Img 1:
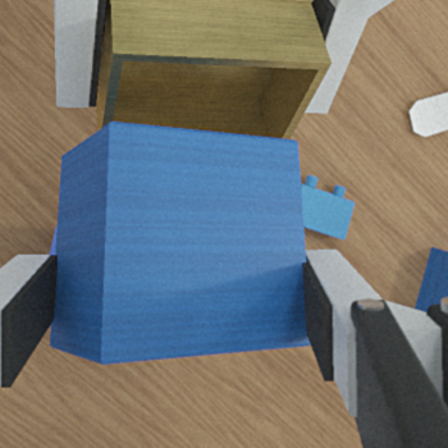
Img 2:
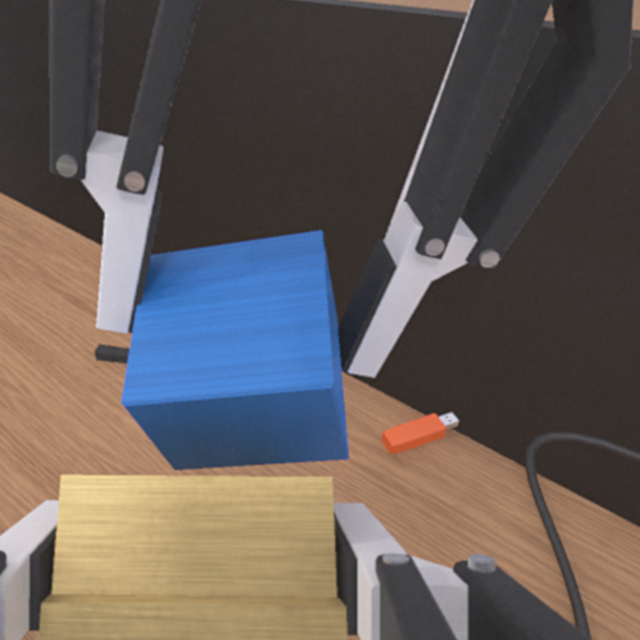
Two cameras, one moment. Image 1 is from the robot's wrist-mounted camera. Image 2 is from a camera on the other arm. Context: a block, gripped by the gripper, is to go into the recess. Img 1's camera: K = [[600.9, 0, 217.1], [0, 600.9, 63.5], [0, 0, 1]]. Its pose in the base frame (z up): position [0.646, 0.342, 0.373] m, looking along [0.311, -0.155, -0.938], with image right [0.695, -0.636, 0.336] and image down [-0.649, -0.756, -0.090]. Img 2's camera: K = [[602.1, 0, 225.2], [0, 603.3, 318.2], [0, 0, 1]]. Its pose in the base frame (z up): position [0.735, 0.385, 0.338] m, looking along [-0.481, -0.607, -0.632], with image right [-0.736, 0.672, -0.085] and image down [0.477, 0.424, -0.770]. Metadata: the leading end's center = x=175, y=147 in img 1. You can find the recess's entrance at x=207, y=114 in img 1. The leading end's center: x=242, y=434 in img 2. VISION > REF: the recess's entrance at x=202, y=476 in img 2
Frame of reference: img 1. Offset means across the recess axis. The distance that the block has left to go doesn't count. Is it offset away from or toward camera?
Toward
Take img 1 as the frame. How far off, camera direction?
1.9 mm too close to the camera.
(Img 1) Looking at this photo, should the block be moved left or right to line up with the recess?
It should be moved right.
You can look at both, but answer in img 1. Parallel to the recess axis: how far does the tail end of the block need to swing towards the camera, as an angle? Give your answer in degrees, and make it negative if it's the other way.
20.5
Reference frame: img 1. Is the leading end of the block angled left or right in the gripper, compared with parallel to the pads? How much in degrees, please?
0.4° left
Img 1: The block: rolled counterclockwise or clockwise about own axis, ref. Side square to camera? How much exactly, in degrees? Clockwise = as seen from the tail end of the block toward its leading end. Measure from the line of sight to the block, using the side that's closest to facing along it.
24.7° clockwise
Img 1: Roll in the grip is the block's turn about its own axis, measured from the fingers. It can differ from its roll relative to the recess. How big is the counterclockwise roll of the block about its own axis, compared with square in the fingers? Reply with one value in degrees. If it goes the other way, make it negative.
-28.0
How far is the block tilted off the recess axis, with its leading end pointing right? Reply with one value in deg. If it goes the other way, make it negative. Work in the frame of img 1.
7.2
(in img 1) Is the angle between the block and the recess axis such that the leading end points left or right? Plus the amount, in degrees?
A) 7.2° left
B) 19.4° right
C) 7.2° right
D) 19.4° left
C
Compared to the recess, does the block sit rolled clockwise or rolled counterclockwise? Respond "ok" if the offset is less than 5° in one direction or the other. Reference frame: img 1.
Clockwise
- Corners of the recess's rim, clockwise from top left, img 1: x=123, y=61, x=319, y=69, x=273, y=155, x=107, y=154
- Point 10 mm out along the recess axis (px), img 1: x=212, y=144
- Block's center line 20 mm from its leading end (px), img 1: x=176, y=225
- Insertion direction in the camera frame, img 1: [-0.14, -0.75, 0.64]
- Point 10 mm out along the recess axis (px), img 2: x=203, y=435
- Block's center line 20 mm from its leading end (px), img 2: x=244, y=366
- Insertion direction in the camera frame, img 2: [-0.01, 0.97, -0.26]
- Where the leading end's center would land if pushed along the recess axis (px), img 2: x=242, y=477
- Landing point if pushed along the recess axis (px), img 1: x=172, y=115
